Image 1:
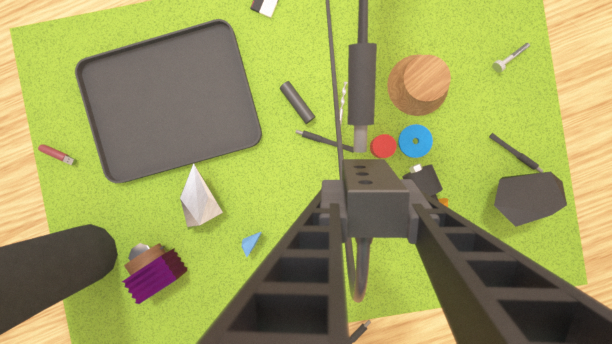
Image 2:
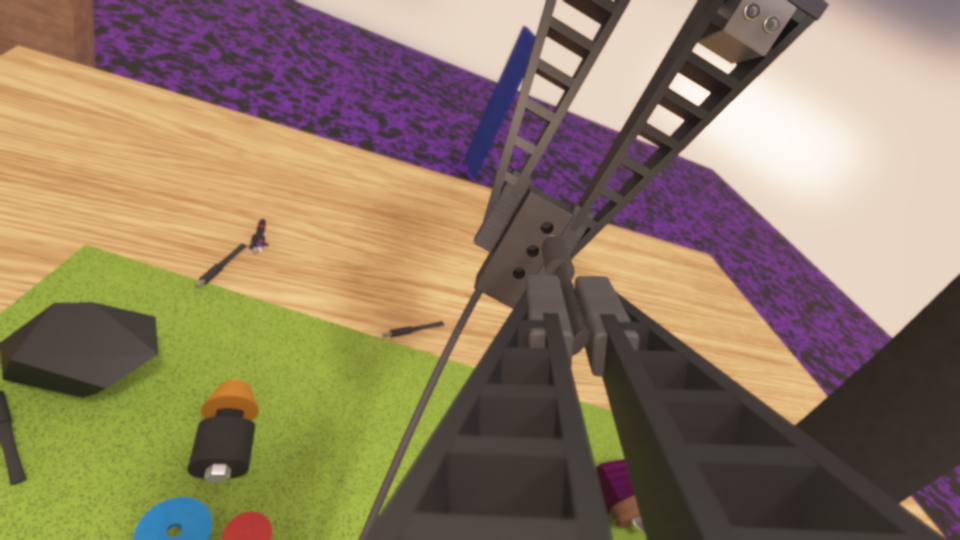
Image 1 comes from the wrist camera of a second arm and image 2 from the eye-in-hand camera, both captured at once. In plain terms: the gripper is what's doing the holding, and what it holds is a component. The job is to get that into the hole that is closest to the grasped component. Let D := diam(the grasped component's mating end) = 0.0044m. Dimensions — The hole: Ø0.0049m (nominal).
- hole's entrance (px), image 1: (365, 182)
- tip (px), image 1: (360, 151)
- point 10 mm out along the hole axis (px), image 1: (366, 153)
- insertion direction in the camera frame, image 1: [0.02, 0.96, 0.27]
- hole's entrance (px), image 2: (547, 227)
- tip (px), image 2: (551, 240)
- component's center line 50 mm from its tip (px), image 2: (566, 294)
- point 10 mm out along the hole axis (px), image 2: (548, 235)
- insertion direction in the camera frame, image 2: [0.06, -0.35, 0.94]
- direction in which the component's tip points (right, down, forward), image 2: [0.06, -0.35, 0.94]
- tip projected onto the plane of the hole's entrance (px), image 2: (549, 232)
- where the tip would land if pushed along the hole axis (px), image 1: (359, 181)
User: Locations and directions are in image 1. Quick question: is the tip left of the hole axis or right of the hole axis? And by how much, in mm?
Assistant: left, 2.0 mm
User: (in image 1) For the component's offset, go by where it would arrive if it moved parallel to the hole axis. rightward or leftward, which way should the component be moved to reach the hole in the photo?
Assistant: rightward
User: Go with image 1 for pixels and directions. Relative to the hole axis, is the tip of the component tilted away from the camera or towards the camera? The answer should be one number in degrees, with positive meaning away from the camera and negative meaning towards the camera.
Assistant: 0.0
